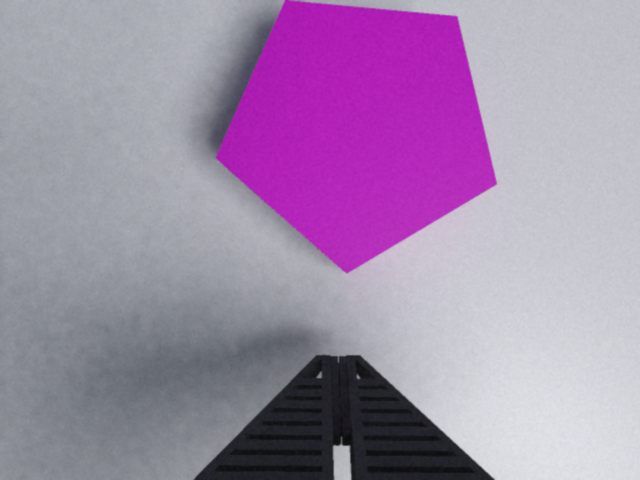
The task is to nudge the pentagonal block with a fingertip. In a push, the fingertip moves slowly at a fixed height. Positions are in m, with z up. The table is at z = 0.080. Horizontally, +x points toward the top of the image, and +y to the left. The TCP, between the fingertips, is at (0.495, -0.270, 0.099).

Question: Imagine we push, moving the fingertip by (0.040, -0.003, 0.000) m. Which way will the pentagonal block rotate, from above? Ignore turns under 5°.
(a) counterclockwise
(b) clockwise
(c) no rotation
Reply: c

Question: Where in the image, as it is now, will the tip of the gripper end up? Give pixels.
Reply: (346, 225)
